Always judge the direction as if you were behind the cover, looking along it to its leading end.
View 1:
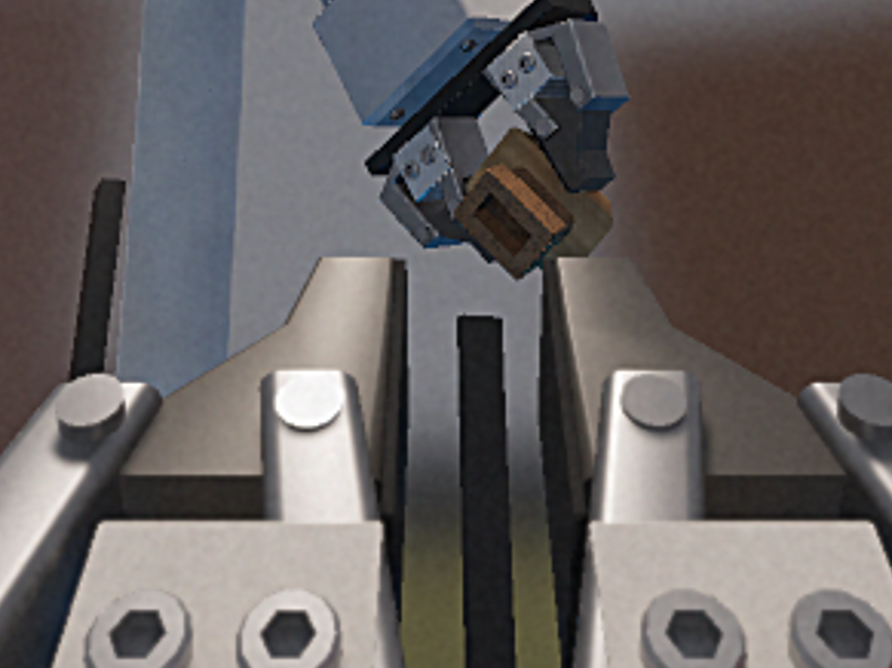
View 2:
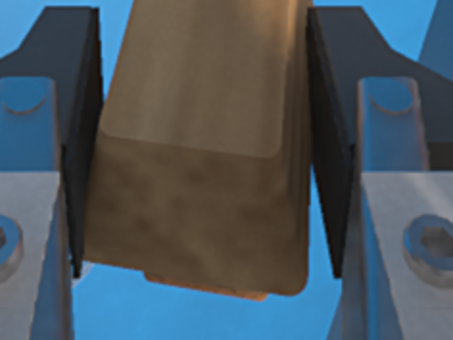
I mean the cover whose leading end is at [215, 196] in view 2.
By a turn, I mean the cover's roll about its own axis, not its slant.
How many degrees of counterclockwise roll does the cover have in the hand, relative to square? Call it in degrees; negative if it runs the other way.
-10
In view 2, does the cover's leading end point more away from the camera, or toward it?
away
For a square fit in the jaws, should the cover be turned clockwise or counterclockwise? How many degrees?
counterclockwise, 10°
